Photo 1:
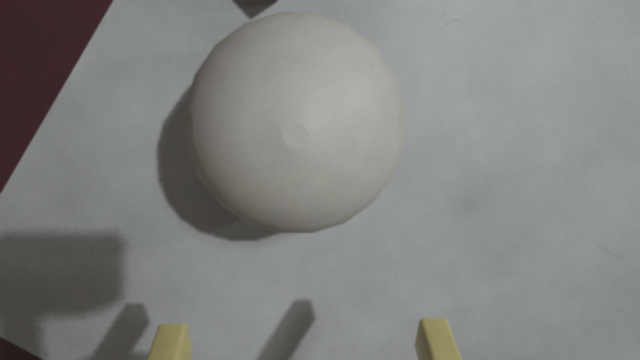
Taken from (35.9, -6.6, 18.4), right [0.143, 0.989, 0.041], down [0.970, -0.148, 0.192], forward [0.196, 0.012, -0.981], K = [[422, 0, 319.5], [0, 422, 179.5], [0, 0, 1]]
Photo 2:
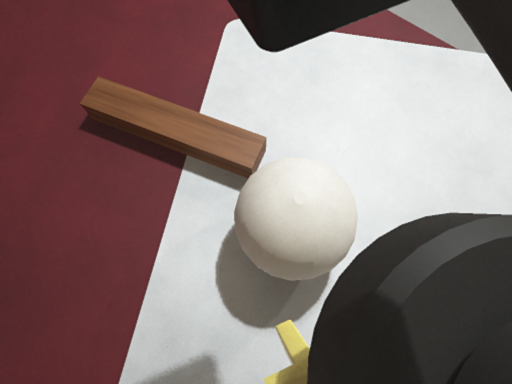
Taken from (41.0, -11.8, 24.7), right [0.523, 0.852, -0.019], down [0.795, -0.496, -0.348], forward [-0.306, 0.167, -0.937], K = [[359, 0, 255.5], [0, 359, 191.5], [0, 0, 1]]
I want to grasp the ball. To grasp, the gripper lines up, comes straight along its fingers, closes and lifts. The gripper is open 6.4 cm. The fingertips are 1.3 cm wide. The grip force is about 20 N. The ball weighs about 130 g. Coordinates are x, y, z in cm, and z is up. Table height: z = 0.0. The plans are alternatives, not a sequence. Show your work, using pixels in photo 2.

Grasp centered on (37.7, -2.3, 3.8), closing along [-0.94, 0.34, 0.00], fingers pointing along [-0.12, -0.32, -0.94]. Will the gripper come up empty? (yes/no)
Open fingertips: (349, 147) and (382, 242)
Their height above the table: 3.8 cm
Way in: clear.
Between the pads: nothing. They close 0.4 cm to the side of it.
Answer: yes

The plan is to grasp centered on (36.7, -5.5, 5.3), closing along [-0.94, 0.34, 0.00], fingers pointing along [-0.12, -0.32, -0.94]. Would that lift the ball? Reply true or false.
Open fingertips: (303, 146) and (333, 250)
Their height above the table: 5.3 cm
Way in: a finger hits the ball at (329, 250).
Answer: false
